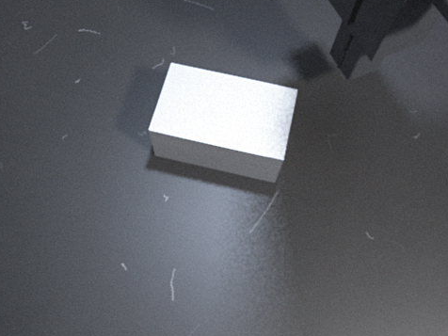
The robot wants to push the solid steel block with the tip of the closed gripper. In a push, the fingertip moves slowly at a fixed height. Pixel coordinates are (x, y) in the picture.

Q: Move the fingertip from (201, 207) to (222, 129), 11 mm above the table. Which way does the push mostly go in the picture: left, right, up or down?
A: up

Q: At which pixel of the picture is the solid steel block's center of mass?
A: (223, 123)

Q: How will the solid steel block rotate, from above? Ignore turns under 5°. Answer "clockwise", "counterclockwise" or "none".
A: none
